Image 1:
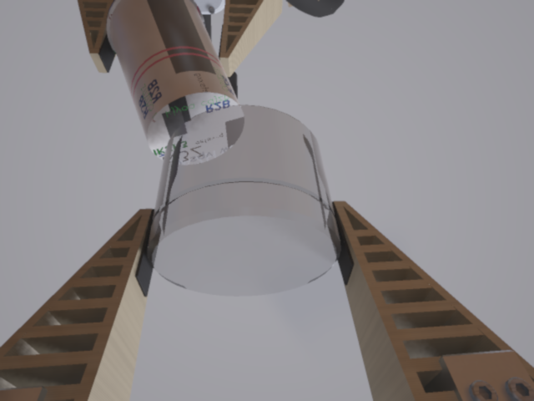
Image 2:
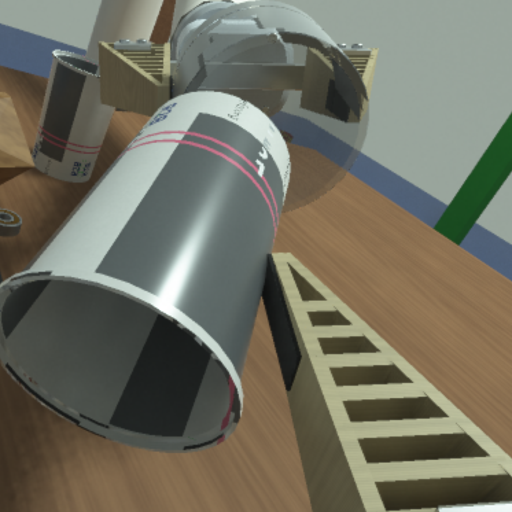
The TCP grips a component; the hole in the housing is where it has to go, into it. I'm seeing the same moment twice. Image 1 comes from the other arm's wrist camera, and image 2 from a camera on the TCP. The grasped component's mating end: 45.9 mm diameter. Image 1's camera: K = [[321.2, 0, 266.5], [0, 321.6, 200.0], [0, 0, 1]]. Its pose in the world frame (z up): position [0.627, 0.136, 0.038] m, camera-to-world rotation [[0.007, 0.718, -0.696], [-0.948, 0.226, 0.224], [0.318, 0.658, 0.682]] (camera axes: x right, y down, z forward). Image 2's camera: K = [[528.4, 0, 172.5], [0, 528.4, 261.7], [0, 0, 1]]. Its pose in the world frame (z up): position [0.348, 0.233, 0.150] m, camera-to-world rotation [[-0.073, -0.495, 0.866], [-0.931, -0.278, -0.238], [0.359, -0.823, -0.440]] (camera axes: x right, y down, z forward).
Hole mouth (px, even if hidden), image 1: [244, 167]
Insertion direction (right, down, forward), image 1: [0.06, 0.81, -0.58]
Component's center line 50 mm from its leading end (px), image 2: [157, 275]
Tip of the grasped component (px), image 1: [198, 132]
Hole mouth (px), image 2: [270, 134]

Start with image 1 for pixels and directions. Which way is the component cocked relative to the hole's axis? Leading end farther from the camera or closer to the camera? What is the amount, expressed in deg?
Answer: Farther, 4 degrees

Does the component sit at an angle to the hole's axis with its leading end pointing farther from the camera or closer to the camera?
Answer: Farther
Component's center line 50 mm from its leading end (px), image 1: [171, 65]
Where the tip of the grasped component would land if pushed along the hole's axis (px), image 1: [194, 169]
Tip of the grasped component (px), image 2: [213, 163]
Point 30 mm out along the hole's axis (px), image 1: [243, 120]
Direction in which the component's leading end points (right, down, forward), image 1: [0.38, 0.81, -0.44]

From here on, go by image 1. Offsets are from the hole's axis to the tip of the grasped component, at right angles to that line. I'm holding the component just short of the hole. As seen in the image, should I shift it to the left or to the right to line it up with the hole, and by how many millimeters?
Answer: To the right, 21.0 mm
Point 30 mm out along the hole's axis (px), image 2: [287, 177]
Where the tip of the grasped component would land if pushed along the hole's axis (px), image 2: [208, 131]

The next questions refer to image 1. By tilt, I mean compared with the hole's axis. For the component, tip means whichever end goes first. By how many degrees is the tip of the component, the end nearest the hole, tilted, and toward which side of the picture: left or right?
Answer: 20° to the right

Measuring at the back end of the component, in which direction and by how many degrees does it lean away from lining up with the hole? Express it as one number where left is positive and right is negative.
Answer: +20°
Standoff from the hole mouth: 22.8 mm

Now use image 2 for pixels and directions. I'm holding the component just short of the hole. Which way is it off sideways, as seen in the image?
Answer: Left.

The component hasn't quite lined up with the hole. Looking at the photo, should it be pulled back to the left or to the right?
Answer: It should be pulled back to the right.
